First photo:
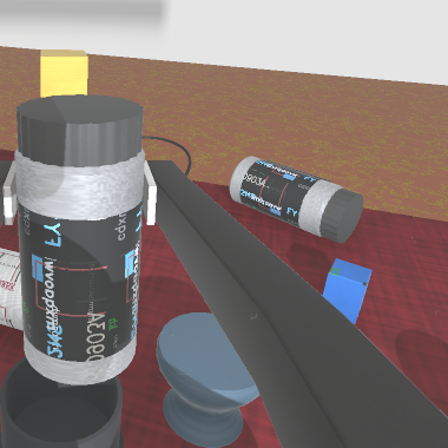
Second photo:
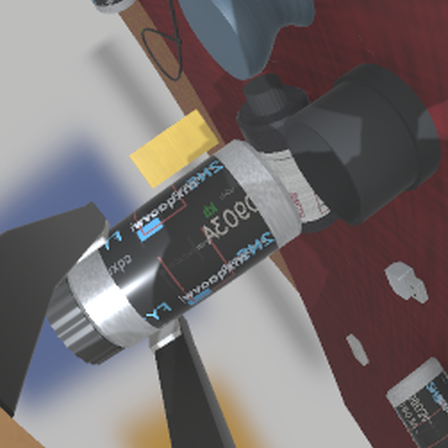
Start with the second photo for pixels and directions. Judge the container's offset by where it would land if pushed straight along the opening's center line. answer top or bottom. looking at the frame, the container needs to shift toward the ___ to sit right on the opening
bottom
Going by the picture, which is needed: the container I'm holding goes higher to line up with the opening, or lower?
lower
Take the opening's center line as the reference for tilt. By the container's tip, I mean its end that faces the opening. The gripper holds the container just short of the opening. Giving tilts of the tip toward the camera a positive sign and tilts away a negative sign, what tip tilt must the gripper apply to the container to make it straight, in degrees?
-3°
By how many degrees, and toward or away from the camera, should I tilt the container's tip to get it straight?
3 degrees, away from the camera.
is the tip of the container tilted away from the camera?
no
